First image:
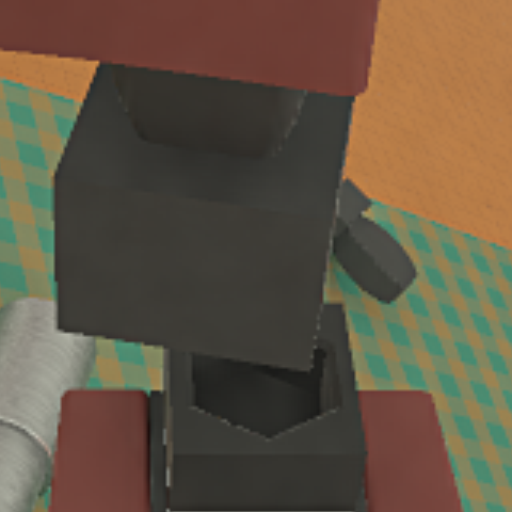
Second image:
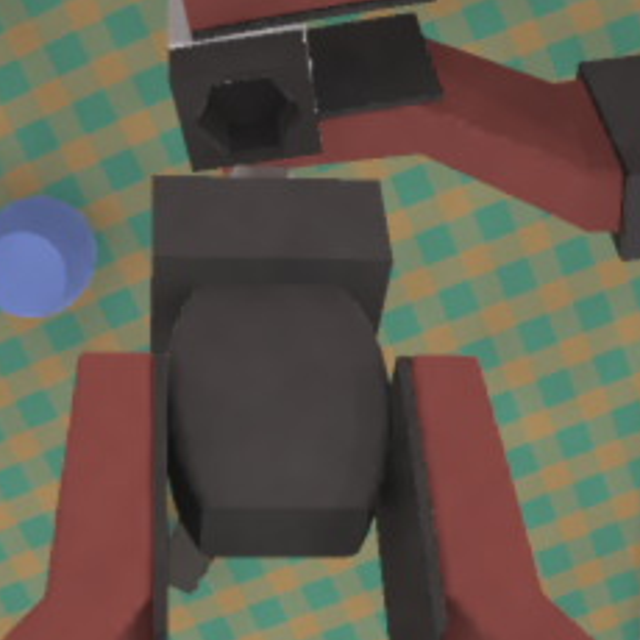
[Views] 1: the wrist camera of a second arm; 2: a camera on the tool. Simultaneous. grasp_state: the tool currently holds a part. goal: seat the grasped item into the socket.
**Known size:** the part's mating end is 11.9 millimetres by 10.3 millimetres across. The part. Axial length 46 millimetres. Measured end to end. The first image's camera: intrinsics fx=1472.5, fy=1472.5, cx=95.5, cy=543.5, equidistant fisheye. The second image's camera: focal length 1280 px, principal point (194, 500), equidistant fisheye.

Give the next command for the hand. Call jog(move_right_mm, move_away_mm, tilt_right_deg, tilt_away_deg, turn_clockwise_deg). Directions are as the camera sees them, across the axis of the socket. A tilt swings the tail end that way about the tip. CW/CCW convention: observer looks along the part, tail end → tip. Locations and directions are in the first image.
jog(4.5, 0.7, 0, 0, -13)
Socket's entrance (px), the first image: (262, 373)
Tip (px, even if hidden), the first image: (209, 287)
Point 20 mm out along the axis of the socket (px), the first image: (286, 168)
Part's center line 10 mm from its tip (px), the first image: (218, 179)
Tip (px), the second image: (258, 196)
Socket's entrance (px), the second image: (248, 118)
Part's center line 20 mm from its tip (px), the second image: (268, 323)
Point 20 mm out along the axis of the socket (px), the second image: (257, 234)
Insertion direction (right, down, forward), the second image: [-0.02, -0.83, 0.56]
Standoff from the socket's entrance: 9.0 mm
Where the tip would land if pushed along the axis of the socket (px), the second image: (254, 147)
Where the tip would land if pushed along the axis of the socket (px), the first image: (203, 374)
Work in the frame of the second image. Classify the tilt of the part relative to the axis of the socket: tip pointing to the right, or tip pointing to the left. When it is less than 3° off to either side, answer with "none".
none
